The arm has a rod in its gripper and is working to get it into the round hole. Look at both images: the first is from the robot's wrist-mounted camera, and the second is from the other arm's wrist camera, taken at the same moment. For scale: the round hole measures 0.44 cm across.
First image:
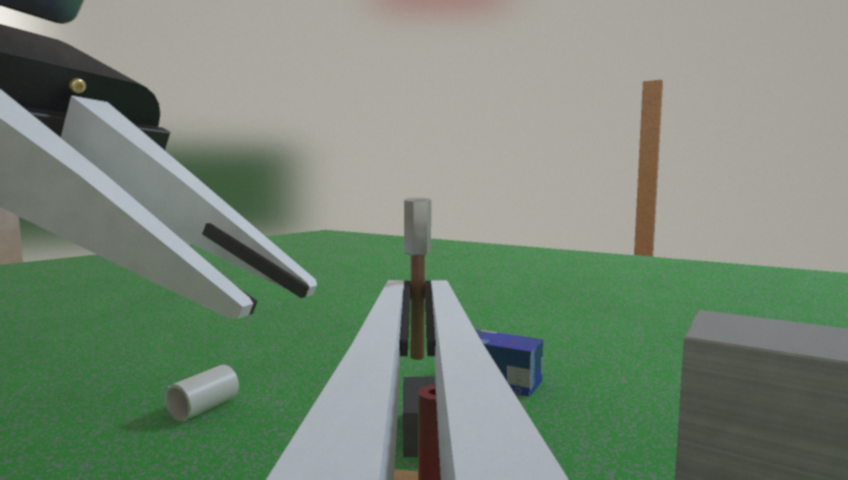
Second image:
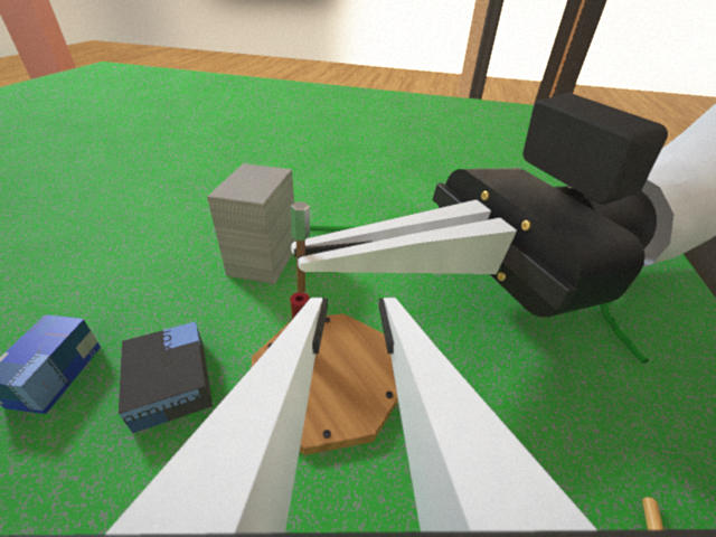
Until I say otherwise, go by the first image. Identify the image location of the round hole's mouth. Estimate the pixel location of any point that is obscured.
(435, 391)

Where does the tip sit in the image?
(417, 357)

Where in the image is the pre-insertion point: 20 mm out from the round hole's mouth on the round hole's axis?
(435, 326)

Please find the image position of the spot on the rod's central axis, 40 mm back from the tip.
(417, 222)

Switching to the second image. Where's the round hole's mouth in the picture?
(299, 298)

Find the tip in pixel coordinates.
(301, 290)

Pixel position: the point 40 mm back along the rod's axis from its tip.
(300, 219)

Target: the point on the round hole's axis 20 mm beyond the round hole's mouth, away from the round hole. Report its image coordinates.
(297, 268)

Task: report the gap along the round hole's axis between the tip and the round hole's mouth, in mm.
10.6 mm

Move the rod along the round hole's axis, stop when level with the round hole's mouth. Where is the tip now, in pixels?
(302, 305)

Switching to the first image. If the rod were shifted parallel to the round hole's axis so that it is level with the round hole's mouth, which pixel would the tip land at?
(417, 391)

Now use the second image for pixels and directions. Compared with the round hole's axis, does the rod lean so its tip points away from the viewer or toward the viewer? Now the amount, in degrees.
toward, 0.8°

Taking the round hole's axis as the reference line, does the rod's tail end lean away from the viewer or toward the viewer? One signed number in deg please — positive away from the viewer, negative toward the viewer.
0.8

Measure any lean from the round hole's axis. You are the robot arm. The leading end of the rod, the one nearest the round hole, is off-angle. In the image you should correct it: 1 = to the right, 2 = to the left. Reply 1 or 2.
1

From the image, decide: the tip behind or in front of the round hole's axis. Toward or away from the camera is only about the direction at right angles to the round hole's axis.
in front

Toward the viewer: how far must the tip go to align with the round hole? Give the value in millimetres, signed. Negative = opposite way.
-5.2
